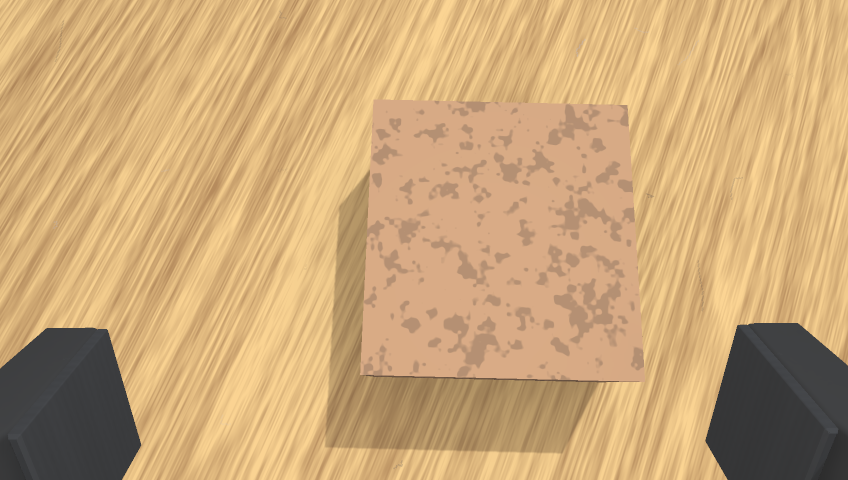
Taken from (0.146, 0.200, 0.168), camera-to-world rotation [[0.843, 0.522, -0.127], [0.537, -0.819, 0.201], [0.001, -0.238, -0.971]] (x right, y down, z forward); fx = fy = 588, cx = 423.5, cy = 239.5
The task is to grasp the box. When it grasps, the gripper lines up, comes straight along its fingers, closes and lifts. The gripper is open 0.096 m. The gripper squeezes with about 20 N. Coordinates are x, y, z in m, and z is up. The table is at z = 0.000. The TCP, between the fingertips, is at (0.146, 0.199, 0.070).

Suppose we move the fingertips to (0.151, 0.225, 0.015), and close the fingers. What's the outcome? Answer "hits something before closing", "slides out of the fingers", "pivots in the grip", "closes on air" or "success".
success

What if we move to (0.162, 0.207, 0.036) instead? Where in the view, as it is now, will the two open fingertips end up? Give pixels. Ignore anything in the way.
(281, 398) and (723, 395)

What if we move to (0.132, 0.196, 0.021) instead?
(173, 366) and (566, 364)

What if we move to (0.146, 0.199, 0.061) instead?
(152, 388) and (692, 384)

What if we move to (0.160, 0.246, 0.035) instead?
(375, 244) and (786, 241)

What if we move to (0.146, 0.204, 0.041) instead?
(206, 369) and (661, 366)

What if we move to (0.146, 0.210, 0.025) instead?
(246, 348) and (647, 346)
